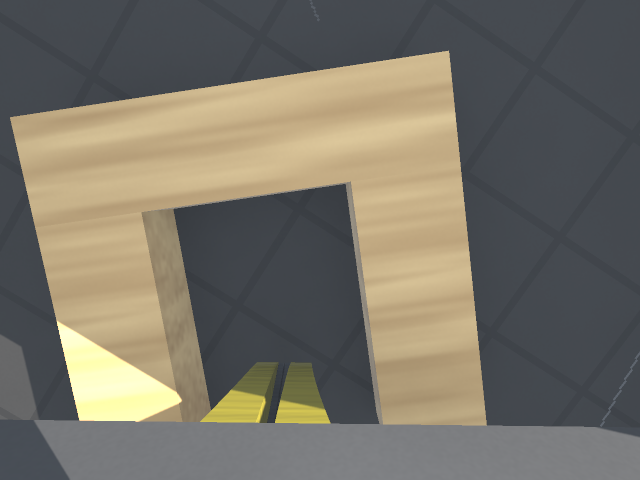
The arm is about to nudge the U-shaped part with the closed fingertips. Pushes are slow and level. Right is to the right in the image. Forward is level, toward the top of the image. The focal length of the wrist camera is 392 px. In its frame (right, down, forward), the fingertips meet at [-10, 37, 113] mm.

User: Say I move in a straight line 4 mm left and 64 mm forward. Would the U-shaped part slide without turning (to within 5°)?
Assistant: Yes

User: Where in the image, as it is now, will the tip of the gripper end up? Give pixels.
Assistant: [266, 142]

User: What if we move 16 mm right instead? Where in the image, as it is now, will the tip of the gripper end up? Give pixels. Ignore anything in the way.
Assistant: [341, 368]
